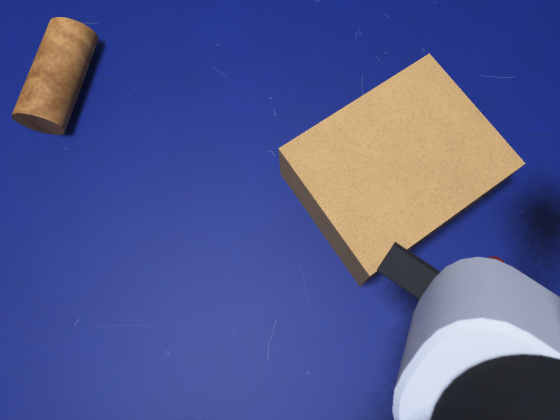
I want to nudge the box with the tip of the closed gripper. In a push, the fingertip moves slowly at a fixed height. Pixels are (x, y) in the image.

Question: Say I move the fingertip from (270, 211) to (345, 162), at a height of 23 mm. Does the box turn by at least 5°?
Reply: Yes.
